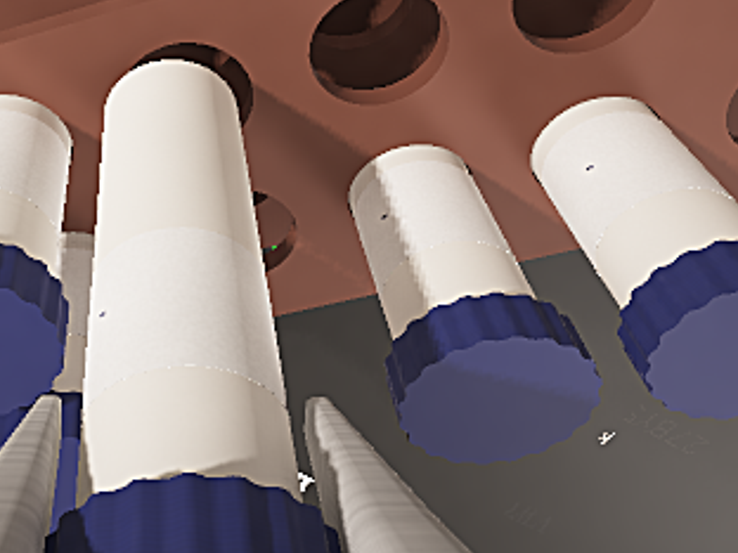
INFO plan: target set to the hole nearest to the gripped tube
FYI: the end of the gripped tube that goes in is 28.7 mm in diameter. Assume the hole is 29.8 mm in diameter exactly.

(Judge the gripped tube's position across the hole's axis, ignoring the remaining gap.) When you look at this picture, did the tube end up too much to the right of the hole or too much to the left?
left
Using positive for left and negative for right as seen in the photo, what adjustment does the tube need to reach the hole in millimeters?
-3.6 mm
